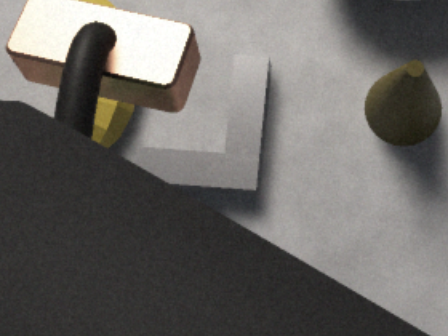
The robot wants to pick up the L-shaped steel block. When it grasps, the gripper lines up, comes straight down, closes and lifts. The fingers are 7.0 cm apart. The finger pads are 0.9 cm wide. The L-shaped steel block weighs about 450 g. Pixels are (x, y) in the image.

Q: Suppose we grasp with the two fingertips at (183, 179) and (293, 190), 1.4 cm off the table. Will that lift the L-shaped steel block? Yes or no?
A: No
